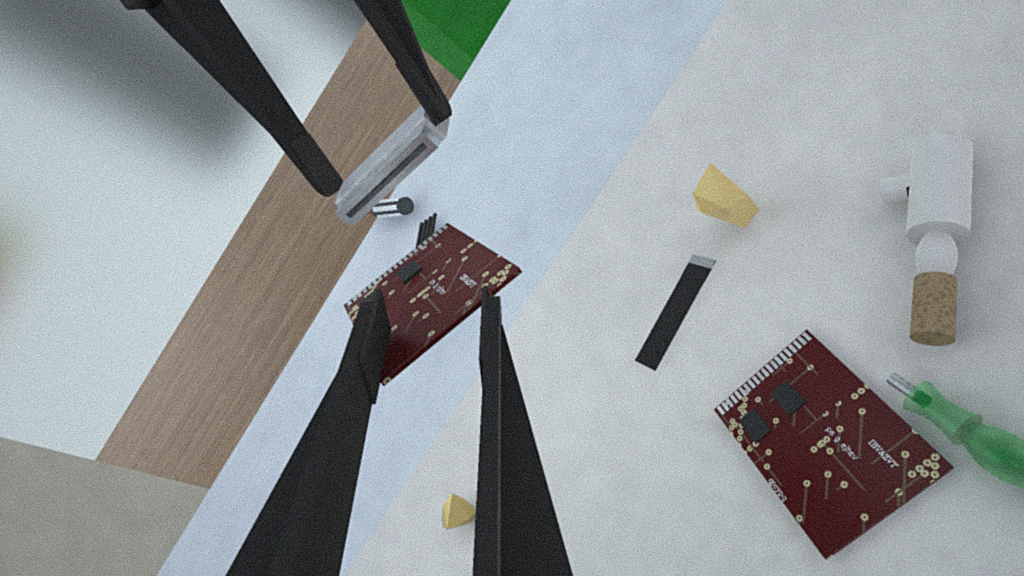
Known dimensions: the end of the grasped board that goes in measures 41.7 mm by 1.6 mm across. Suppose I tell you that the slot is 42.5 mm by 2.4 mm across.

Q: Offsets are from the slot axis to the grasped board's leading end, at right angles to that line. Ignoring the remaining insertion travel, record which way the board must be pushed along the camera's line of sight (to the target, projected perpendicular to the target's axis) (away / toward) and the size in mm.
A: Toward, 5.6 mm

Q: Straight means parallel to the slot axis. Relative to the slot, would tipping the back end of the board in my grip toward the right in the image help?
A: No

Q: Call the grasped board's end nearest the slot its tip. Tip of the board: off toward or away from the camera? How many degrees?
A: Away, 28.7°

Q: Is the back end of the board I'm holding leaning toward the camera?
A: Yes.

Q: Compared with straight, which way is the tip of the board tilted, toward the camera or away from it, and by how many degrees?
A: Away from the camera, 28.7°

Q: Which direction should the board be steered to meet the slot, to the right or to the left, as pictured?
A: It should be steered to the left.

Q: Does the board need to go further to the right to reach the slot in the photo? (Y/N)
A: N

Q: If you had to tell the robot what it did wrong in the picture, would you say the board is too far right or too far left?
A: I'd say it's too far right.

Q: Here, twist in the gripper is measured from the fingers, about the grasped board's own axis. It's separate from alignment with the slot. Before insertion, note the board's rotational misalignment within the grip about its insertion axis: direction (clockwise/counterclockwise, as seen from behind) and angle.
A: Counterclockwise, 31.7°

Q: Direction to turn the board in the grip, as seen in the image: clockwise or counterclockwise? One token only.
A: clockwise

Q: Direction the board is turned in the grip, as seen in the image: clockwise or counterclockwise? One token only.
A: counterclockwise

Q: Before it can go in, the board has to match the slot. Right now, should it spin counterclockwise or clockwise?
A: counterclockwise
